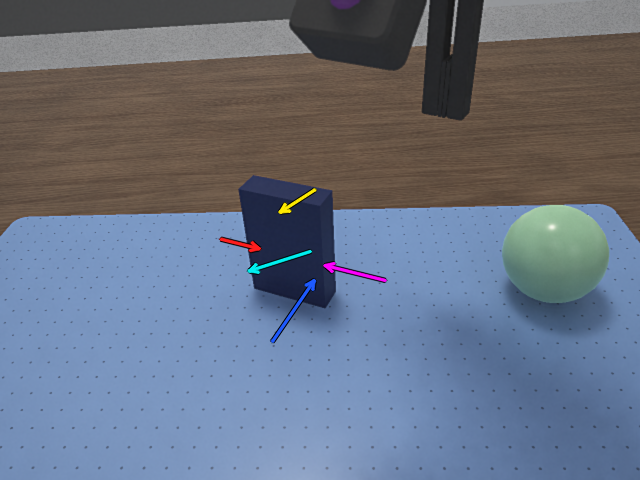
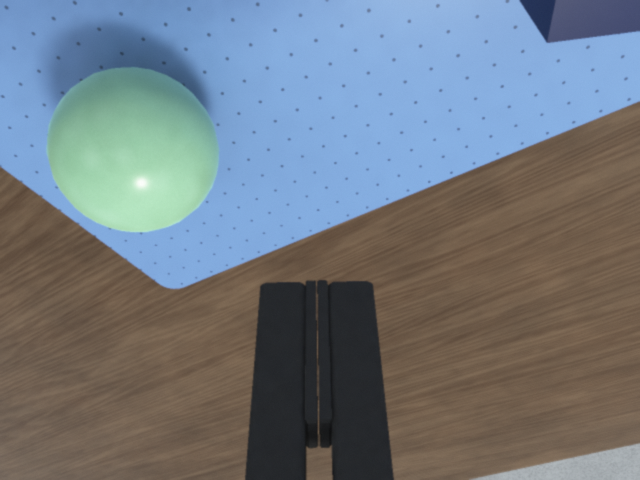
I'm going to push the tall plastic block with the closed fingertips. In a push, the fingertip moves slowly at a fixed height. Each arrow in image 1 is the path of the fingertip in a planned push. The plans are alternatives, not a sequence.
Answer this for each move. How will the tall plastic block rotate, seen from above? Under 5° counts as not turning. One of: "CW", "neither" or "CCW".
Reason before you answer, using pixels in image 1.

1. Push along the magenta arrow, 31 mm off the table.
Center of mass: (290, 243)
Path: (385, 280) to (325, 265)
The line of the push goes through the center of mass.
That leaves almost no lever to turn it.
Answer: neither

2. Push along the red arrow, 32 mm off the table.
Center of mass: (290, 243)
Path: (221, 239) to (259, 248)
The line of the push goes through the center of mass.
That leaves almost no lever to turn it.
Answer: neither
